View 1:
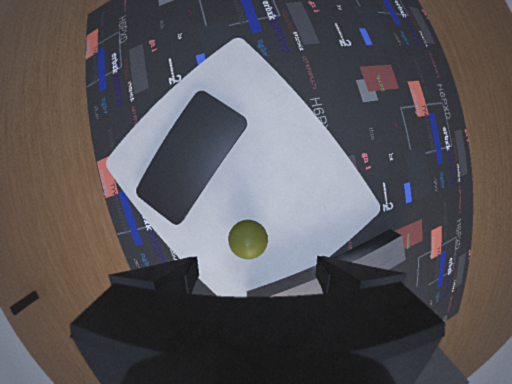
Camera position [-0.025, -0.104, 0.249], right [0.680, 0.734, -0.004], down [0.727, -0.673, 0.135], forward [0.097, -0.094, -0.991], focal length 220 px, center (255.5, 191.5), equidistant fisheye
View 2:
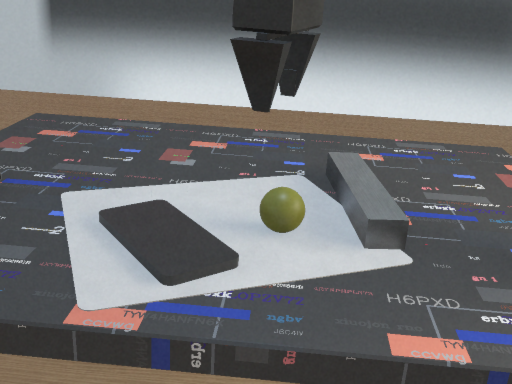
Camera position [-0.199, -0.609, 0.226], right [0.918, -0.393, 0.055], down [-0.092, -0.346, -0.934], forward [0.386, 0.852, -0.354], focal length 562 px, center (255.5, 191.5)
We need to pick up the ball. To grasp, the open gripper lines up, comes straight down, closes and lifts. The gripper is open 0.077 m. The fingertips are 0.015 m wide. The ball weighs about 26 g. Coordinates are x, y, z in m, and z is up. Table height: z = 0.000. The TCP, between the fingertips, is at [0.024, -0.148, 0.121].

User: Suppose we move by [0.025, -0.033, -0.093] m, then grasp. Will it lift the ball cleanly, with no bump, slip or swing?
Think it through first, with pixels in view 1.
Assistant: Open fingertips: [215, 261] and [285, 261]
Their height above the table: 0.028 m
Way in: clear.
The fingers overlap it by 0.008 m from their tips.
They only catch its edge, so the first finger pushes it aside.
Answer: No

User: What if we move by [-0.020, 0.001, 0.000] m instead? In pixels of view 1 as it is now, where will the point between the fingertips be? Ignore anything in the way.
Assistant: [236, 245]

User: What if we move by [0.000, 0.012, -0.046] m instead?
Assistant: [268, 232]

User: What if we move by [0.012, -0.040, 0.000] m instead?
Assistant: [227, 310]

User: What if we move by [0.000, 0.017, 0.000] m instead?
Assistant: [277, 250]
